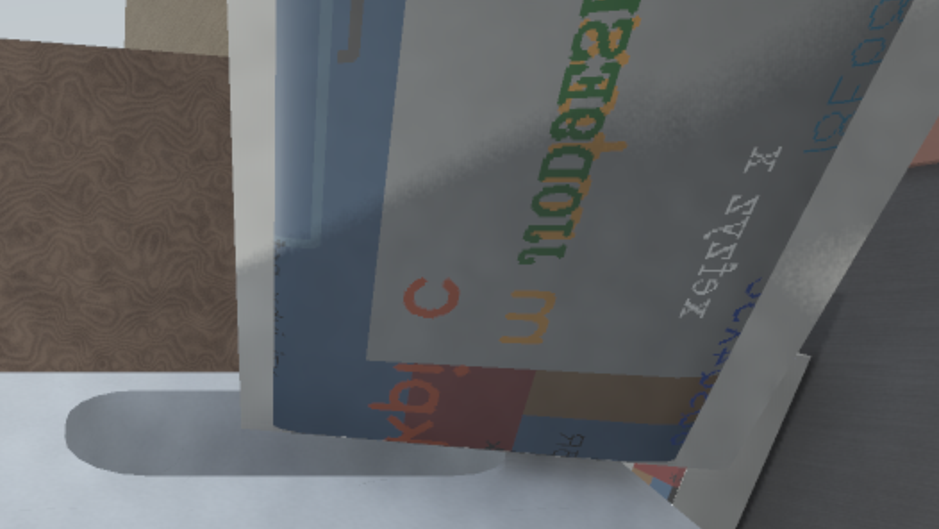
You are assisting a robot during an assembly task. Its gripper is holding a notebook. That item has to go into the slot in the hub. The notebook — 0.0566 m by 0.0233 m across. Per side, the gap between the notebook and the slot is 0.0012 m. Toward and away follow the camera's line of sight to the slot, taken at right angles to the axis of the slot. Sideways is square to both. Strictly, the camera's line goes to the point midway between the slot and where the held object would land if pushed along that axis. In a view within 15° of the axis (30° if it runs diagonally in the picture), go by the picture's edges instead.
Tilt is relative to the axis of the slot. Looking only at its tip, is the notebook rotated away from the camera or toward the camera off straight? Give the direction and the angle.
Away from the camera, 16°

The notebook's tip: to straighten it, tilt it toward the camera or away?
Toward, by 16°.

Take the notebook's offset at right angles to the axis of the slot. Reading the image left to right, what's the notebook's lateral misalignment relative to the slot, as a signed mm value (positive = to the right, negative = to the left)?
+21.9 mm

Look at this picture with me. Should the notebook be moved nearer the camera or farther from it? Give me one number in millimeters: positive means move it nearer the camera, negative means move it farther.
+8.9 mm

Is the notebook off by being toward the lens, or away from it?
Away from the lens, 8.9 mm.

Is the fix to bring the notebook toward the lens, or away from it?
Toward the lens, 8.9 mm.

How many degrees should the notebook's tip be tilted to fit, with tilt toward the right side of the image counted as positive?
-4°

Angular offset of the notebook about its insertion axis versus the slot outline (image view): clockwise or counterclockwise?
clockwise
